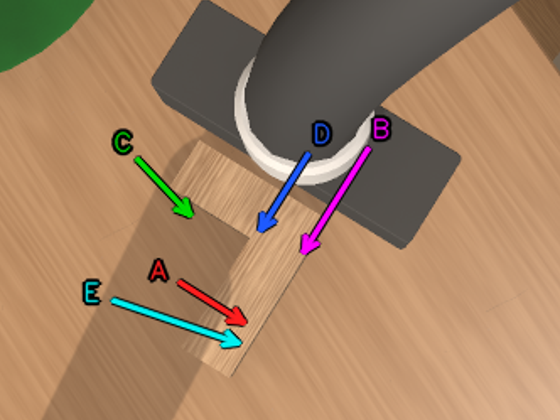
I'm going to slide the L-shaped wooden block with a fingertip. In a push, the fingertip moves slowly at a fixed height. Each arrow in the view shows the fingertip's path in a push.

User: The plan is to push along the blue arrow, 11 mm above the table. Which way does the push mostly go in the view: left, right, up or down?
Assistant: down

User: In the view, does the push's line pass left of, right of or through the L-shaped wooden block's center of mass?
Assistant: Through it

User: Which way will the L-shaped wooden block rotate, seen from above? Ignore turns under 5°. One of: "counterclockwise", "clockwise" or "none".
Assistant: none
